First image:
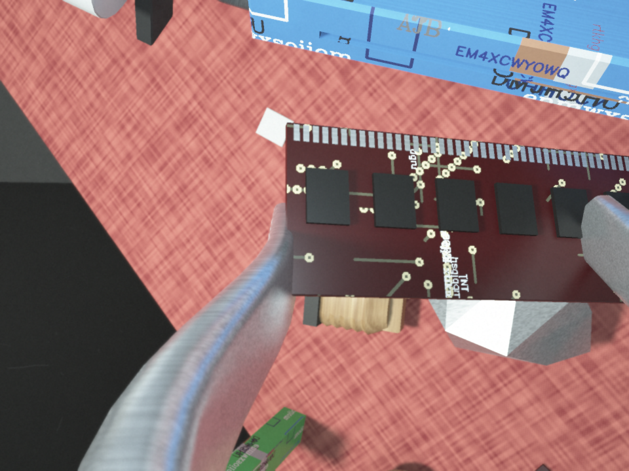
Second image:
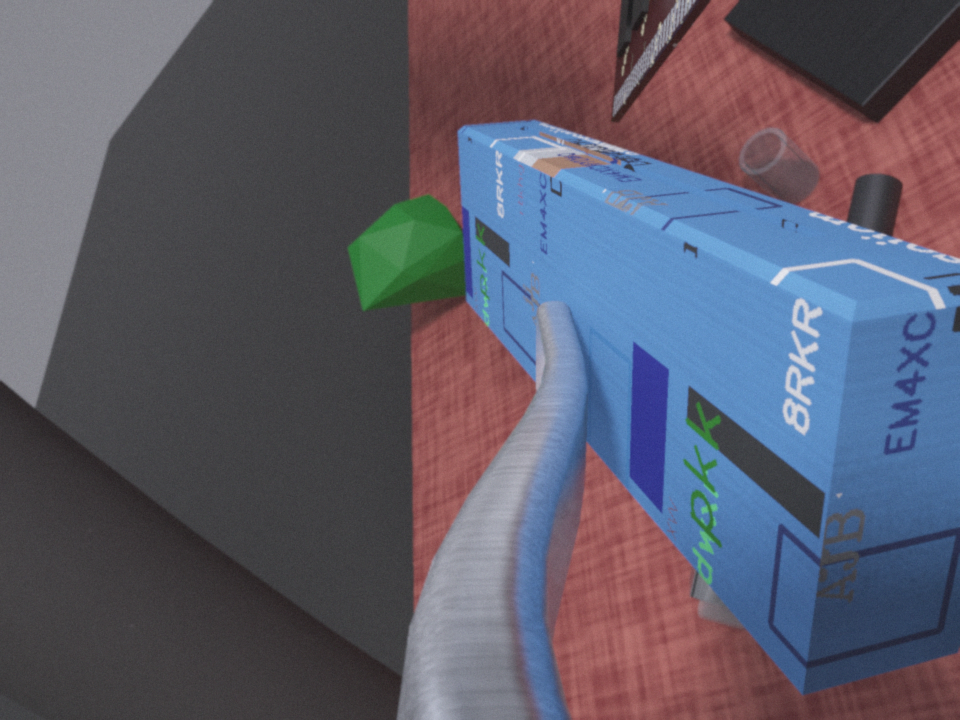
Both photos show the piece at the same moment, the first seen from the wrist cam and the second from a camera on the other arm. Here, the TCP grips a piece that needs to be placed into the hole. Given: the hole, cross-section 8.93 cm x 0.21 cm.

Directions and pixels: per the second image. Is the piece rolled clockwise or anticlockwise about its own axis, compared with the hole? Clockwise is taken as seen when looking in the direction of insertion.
clockwise

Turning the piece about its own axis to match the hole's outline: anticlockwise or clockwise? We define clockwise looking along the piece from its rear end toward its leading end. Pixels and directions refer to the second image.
anticlockwise

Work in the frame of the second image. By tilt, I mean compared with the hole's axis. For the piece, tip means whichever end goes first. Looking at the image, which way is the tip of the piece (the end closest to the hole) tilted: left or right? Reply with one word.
left

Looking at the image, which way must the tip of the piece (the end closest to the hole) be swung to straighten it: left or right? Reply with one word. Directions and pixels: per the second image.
right

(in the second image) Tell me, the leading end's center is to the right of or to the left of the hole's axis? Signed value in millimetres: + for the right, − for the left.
7

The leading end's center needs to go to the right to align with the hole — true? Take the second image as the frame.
no

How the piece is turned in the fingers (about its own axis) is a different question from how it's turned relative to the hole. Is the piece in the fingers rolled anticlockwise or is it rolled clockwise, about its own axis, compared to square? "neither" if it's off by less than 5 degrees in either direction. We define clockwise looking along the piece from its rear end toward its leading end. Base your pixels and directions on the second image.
clockwise

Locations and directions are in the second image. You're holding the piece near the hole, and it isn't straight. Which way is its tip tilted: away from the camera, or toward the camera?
toward

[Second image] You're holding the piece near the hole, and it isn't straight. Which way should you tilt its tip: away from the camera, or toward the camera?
away
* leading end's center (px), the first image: (482, 142)
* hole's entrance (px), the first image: (510, 75)
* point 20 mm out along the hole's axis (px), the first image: (498, 144)
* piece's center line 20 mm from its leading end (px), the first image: (491, 229)
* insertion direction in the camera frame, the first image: [0.29, -0.85, 0.45]
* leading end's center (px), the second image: (671, 46)
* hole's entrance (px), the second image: (618, 162)
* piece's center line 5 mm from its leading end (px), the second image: (674, 8)
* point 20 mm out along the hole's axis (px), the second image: (620, 10)
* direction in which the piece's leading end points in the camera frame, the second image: [-0.08, 1.00, 0.04]
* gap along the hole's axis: 15 mm
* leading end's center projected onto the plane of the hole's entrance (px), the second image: (666, 161)
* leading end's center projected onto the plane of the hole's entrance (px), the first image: (491, 92)
